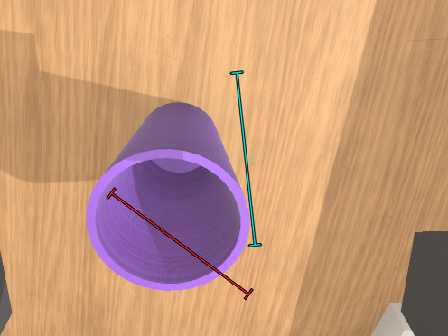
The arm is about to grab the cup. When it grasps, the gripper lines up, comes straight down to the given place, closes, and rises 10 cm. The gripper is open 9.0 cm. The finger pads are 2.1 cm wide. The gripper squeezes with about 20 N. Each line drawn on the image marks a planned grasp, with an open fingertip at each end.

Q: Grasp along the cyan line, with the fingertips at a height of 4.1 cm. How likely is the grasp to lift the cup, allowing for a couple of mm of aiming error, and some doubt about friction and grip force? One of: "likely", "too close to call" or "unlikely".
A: unlikely
